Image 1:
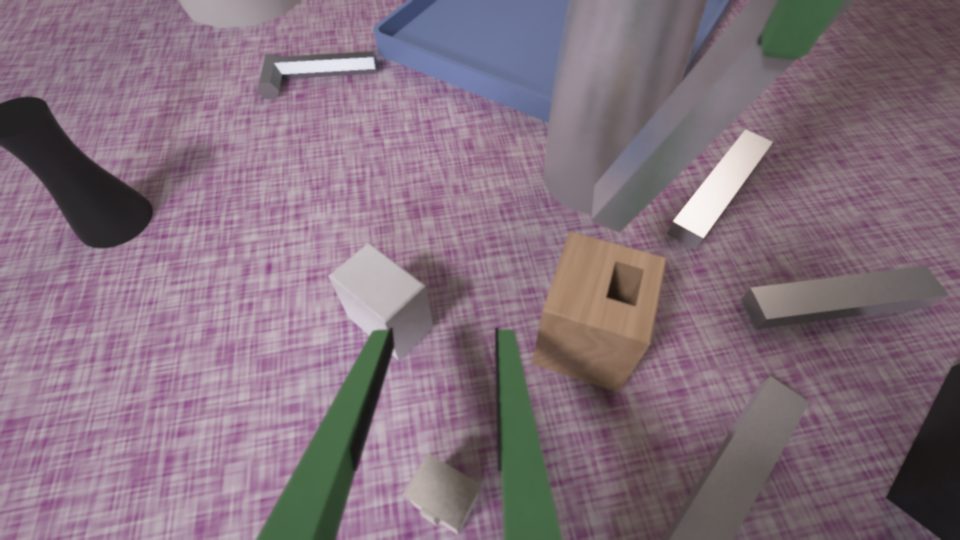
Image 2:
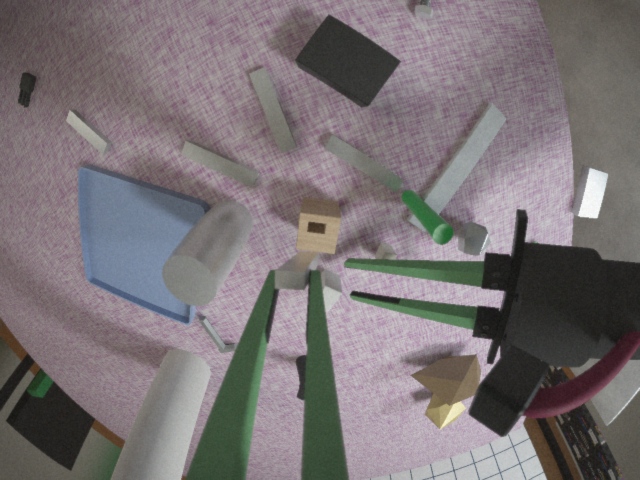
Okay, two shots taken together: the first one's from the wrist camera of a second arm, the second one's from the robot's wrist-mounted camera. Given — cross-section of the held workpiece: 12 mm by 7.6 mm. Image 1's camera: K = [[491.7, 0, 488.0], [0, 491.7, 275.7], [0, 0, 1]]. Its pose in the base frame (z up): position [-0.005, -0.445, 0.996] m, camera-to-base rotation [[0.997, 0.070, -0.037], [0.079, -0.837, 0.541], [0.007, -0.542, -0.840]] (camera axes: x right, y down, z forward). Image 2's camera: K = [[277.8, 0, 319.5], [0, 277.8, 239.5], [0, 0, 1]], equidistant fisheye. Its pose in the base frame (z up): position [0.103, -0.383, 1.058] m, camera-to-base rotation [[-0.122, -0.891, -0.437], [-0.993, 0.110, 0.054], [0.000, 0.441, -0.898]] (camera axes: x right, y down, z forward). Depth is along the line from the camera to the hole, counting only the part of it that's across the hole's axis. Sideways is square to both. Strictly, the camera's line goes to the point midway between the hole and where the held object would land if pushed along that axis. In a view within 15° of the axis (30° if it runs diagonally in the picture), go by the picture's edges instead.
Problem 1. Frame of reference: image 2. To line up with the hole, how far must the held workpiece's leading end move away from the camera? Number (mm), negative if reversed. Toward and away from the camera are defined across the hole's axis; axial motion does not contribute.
-10

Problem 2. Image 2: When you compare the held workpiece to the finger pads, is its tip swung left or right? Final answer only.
right

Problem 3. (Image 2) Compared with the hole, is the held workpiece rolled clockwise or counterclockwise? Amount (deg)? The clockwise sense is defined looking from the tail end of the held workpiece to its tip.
counterclockwise, 8 deg

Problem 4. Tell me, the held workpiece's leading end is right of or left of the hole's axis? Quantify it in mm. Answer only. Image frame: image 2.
left, 4 mm

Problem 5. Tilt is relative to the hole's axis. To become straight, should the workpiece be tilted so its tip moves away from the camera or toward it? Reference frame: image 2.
It should be tilted so its tip moves toward the camera.

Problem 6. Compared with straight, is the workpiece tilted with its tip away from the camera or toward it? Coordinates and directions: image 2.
It's tilted with its tip away from the camera.

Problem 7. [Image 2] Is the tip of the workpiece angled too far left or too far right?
Too far right
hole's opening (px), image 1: (625, 283)
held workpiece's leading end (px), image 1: (606, 208)
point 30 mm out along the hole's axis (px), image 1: (658, 210)
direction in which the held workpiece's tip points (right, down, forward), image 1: [-0.38, 0.51, 0.77]
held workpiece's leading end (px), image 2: (309, 257)
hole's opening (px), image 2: (316, 227)
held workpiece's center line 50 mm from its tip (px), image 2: (295, 273)
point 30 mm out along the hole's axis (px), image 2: (316, 248)
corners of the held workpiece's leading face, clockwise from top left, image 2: (299, 251), (318, 251), (318, 263), (299, 262)
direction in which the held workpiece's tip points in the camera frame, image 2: [0.08, -0.08, 0.99]
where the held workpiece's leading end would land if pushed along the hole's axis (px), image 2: (310, 241)
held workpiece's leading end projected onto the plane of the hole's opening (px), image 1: (589, 263)
